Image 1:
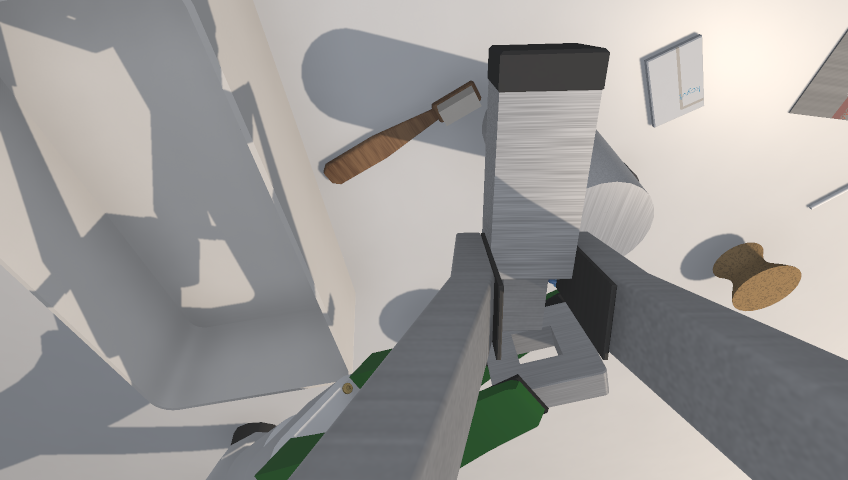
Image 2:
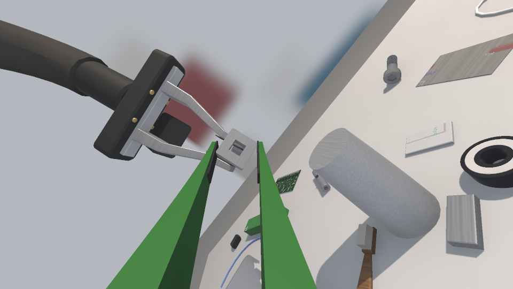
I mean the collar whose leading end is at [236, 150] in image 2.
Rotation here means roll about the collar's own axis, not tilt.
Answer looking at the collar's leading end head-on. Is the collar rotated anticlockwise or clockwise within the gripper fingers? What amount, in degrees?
anticlockwise, 30°
